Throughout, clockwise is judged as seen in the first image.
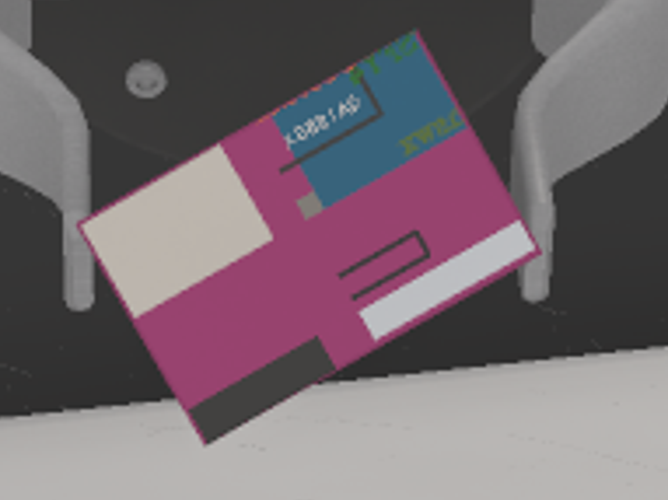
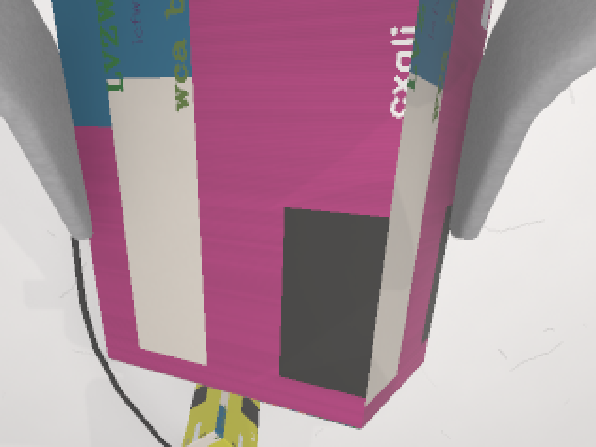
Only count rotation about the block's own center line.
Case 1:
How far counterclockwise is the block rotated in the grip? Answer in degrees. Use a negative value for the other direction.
+28.6
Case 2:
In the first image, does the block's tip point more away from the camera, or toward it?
Toward
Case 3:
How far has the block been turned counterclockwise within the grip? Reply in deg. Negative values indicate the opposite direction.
+28.6
